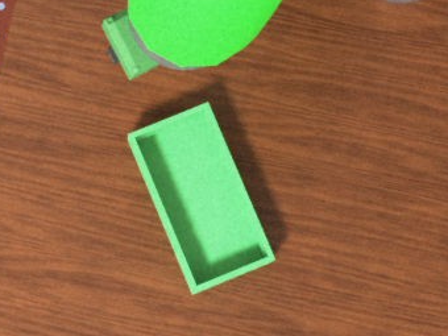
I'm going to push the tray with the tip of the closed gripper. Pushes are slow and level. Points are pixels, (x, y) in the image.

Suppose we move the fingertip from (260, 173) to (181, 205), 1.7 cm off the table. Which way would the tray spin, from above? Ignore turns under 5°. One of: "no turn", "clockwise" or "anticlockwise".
no turn
